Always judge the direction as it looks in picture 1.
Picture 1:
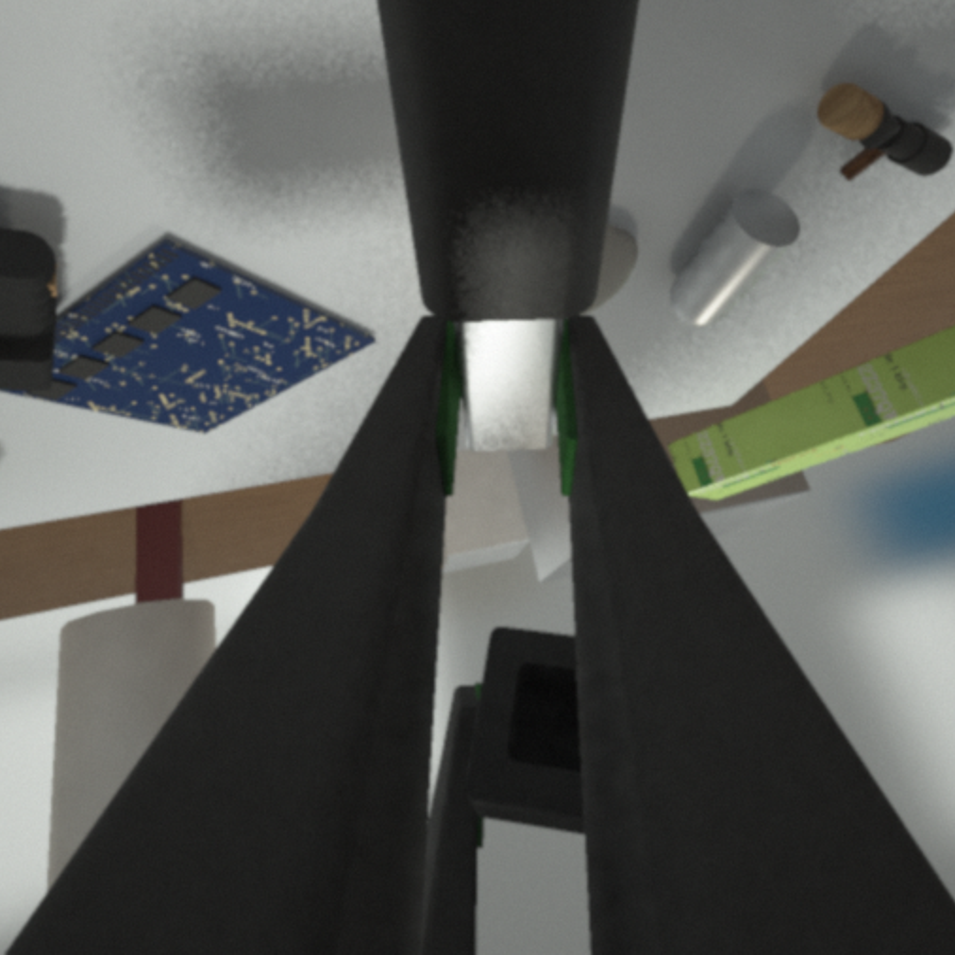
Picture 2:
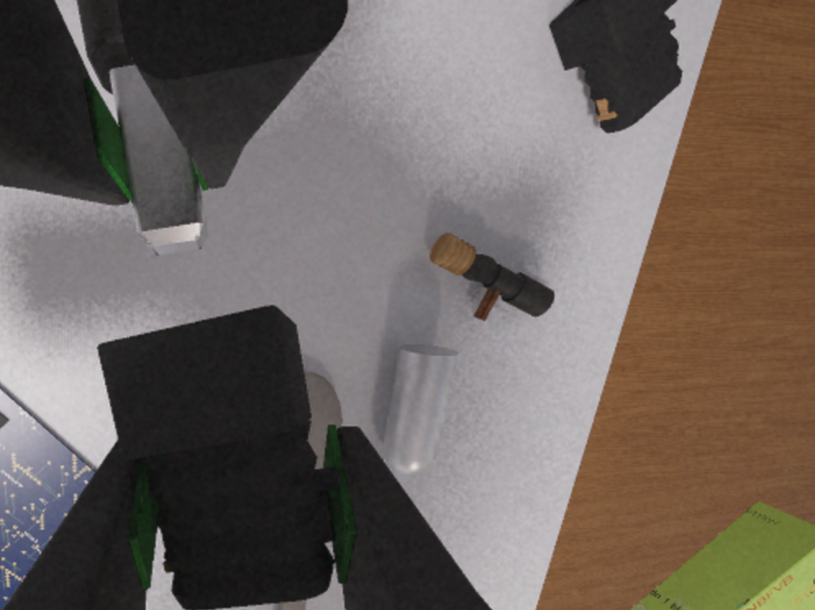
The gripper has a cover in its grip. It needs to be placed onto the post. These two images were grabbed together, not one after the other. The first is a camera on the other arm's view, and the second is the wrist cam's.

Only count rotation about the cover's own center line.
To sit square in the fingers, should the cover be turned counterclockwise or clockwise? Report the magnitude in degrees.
Counterclockwise, 12 deg
